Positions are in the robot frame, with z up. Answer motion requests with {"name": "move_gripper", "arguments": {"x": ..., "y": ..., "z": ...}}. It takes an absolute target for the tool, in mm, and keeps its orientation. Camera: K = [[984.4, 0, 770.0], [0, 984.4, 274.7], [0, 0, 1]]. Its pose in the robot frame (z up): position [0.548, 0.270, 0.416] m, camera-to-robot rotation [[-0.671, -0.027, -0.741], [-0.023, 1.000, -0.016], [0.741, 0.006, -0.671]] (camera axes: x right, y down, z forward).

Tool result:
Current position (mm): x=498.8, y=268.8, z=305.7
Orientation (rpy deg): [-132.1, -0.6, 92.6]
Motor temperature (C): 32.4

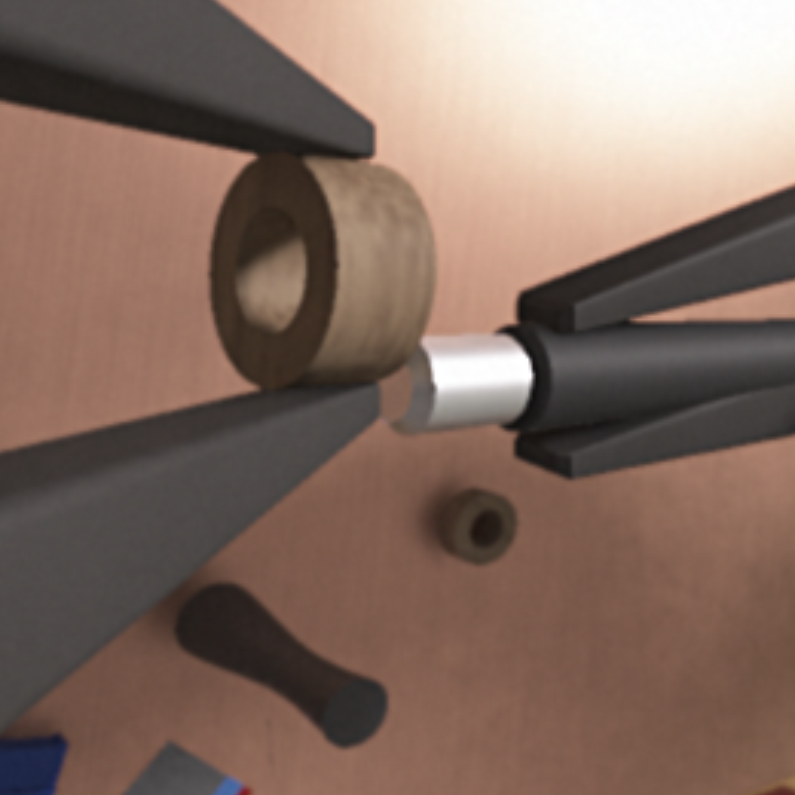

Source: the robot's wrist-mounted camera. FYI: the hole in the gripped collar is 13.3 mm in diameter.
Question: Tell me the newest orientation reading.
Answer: [-132.1, -0.6, 92.6]
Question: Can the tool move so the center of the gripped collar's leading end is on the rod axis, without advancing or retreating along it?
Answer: {"name": "move_gripper", "arguments": {"x": 499.2, "y": 282.3, "z": 302.7}}
